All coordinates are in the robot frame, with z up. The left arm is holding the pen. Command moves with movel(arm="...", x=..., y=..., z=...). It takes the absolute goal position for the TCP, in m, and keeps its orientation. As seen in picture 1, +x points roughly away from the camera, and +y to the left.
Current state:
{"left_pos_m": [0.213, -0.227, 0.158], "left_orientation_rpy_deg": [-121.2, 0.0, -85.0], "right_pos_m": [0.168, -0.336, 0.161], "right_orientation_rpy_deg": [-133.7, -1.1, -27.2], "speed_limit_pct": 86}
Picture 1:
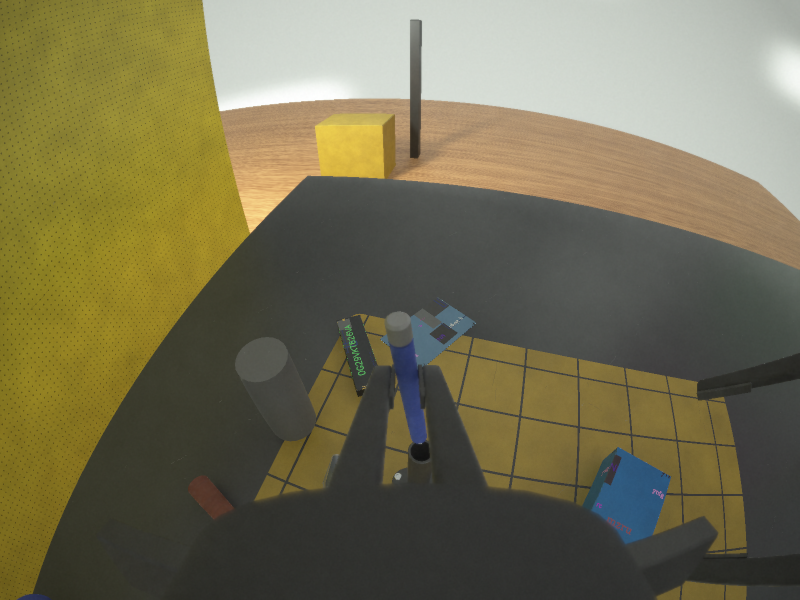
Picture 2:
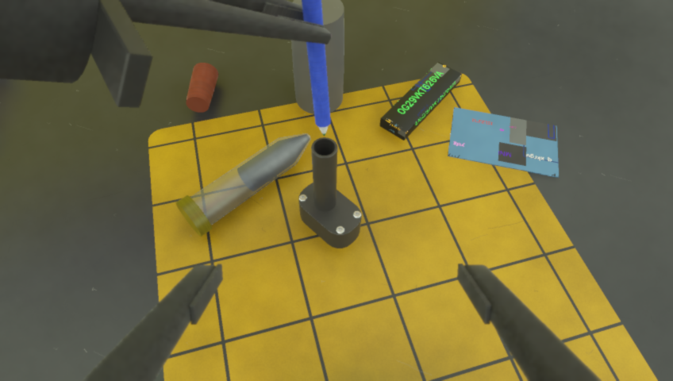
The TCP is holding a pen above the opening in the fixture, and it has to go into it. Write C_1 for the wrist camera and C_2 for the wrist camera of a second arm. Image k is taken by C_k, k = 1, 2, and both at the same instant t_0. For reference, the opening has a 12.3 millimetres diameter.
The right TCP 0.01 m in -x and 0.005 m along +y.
movel(arm="right", x=0.158, y=-0.331, z=0.161)
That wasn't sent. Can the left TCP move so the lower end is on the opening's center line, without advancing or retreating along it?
movel(arm="left", x=0.213, y=-0.228, z=0.158)
